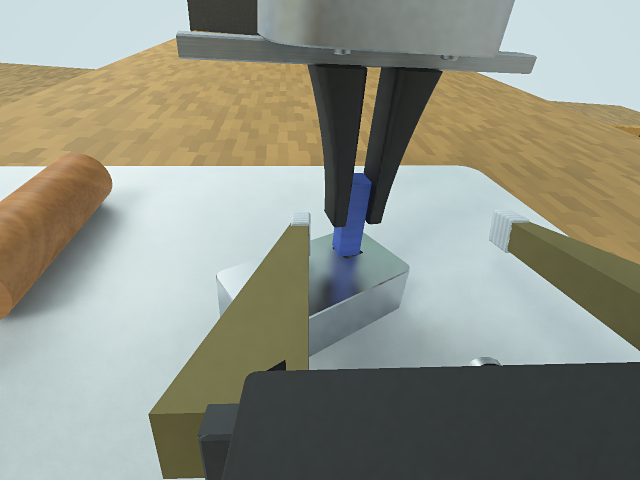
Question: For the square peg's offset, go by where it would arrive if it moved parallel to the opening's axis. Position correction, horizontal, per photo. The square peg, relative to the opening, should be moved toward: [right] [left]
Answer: Right
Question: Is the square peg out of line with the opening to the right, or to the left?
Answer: left
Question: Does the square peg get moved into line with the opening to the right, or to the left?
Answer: right
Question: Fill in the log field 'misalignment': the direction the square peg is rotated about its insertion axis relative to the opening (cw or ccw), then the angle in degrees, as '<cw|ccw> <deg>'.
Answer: cw 20
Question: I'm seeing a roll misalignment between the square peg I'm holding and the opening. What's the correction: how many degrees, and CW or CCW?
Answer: 20° CCW
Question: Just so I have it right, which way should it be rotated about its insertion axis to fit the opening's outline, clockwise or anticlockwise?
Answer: Anticlockwise
